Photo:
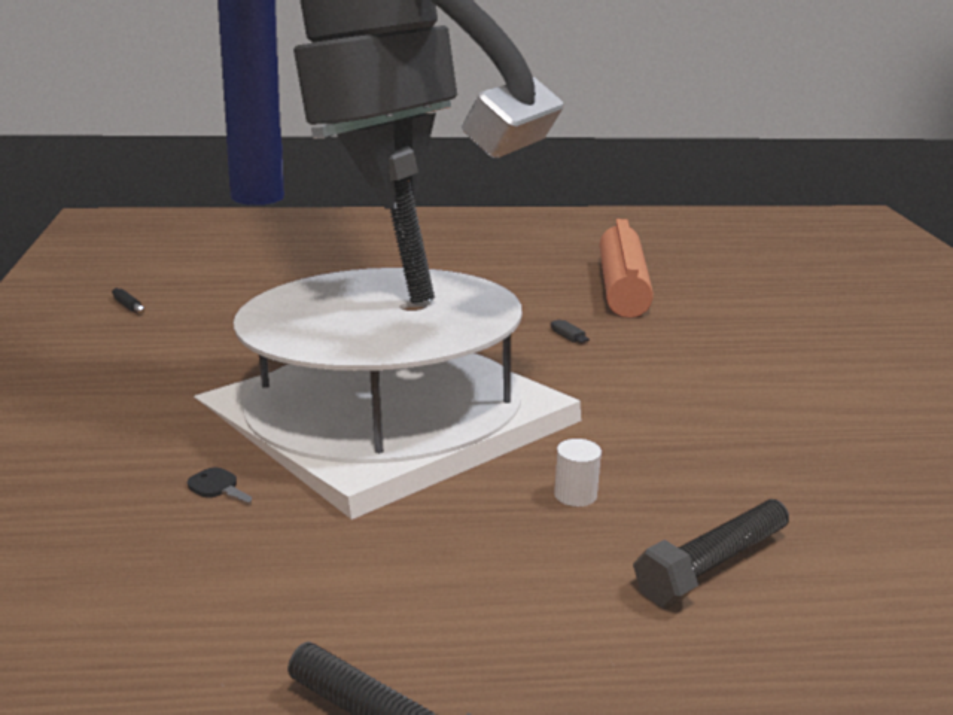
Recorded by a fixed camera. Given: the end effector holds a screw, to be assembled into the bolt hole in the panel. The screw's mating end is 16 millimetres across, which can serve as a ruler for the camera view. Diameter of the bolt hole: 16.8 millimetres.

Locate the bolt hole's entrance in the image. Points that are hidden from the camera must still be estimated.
[413, 306]
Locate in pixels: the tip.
[422, 299]
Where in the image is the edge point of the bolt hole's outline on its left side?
[399, 307]
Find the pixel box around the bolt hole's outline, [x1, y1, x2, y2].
[399, 301, 427, 311]
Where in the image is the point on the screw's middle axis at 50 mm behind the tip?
[405, 219]
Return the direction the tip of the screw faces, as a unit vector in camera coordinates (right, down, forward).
[0.19, 0.91, 0.38]
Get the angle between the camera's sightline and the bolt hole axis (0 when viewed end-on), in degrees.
71°
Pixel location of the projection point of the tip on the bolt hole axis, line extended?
[413, 302]
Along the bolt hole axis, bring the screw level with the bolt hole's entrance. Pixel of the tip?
[423, 303]
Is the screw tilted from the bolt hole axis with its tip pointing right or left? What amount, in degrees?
right, 10°
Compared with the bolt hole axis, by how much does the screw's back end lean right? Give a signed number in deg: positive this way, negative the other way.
-10
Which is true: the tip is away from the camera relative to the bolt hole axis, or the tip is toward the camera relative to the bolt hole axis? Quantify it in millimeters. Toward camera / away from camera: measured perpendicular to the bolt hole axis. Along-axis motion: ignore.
Hard to tell from this view: probably between 2.0 mm toward and 10.0 mm away. A closer look or another angle would help.
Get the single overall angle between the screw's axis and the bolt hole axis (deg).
10°
